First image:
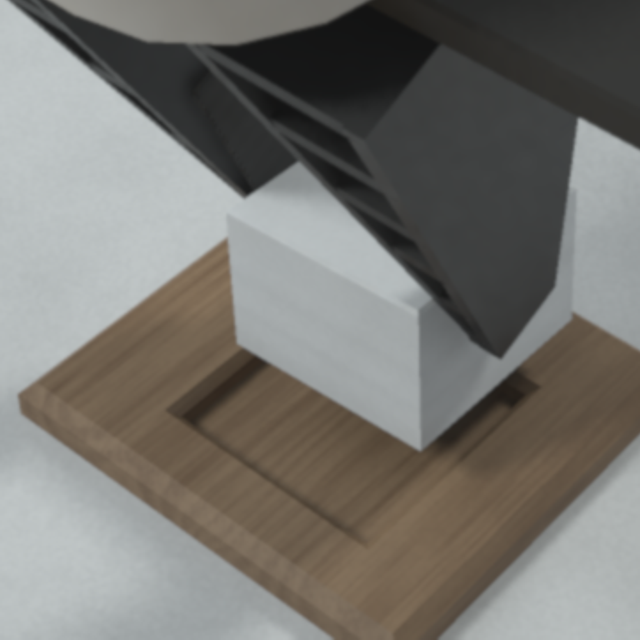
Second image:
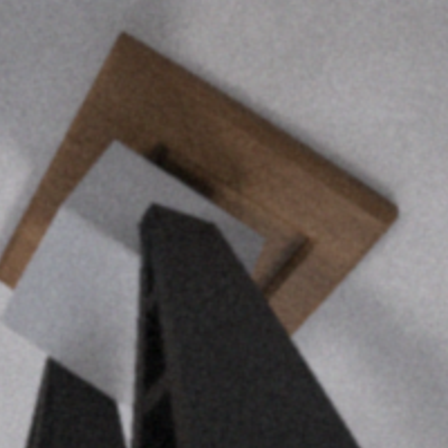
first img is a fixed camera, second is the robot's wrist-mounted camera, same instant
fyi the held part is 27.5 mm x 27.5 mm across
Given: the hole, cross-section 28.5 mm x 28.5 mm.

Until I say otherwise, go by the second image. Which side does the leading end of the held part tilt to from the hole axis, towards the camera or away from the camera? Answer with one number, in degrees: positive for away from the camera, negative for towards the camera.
-3.2
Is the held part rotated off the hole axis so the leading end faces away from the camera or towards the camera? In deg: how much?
Towards, 3.2°
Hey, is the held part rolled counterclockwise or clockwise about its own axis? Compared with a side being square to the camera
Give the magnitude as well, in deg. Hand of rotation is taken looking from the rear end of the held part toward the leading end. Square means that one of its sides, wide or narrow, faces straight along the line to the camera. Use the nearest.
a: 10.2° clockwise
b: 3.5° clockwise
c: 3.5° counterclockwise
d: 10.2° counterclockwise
b
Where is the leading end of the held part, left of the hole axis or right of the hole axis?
Left
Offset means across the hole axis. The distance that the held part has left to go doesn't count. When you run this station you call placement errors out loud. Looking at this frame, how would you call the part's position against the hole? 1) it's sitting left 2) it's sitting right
1
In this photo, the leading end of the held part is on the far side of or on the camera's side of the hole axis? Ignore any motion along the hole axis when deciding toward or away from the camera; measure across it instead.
Camera's side
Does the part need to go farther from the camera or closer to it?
Farther from the camera, by 2.6 mm.
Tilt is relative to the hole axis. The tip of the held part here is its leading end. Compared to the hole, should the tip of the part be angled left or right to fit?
Left.
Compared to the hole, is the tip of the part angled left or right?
Right.
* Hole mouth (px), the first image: [354, 398]
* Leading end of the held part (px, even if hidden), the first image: [405, 333]
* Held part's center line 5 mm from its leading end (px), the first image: [404, 301]
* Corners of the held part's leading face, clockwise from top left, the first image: [242, 345], [392, 231], [566, 322], [420, 450]
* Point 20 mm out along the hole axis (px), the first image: [353, 274]
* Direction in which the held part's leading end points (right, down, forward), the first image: [0.00, 0.81, 0.58]
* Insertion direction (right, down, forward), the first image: [-0.02, 0.77, 0.64]
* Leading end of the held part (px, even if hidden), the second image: [151, 245]
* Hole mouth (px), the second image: [193, 255]
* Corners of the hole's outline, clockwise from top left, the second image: [161, 149], [308, 243], [218, 346], [87, 265]
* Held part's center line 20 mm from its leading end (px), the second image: [105, 321]
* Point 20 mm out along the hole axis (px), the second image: [162, 327]
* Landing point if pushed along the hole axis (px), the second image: [160, 226]
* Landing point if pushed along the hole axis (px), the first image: [405, 368]
